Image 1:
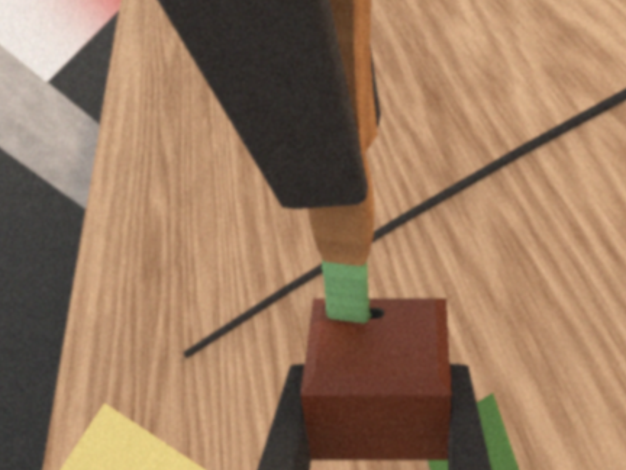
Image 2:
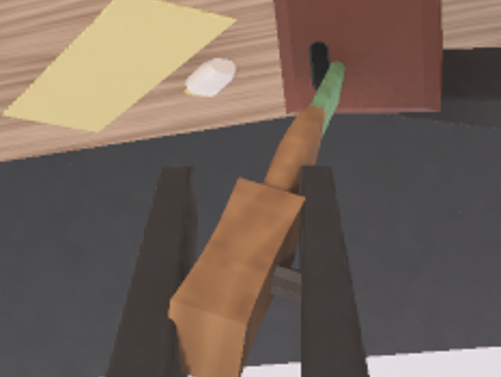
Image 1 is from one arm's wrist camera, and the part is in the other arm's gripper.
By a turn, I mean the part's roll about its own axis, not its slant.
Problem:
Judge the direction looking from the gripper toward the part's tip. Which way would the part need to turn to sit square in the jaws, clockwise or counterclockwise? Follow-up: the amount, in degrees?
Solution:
8° counterclockwise

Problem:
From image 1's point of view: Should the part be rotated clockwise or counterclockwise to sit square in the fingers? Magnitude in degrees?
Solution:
8° counterclockwise

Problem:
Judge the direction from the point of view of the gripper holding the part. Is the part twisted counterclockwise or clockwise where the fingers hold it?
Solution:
Clockwise

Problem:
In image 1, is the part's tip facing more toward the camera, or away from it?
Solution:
Away

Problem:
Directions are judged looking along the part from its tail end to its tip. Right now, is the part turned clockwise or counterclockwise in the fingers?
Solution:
Clockwise
